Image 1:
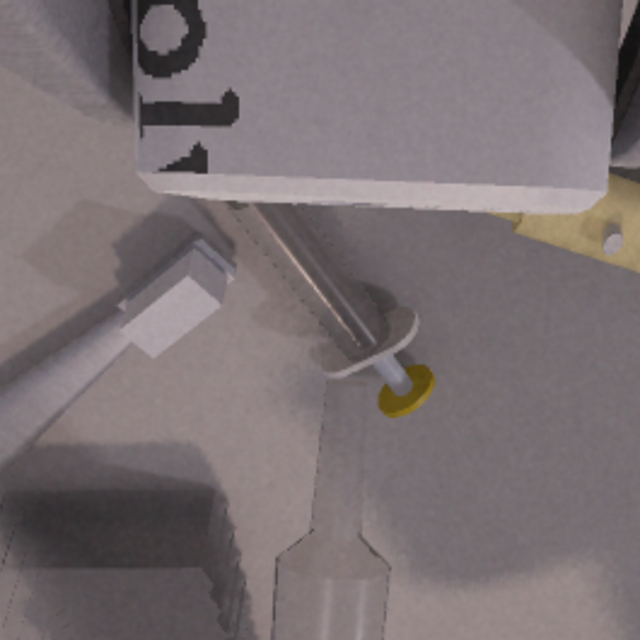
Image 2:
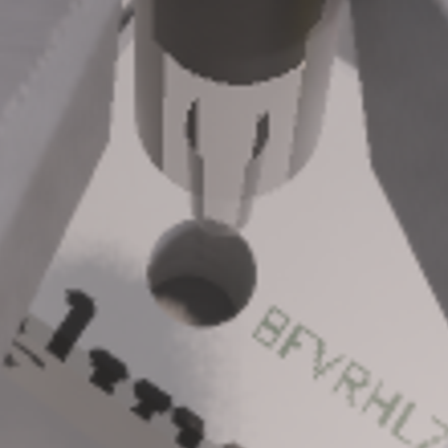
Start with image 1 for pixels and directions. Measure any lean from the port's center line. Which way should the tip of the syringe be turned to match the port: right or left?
Left
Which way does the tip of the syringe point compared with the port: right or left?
Right
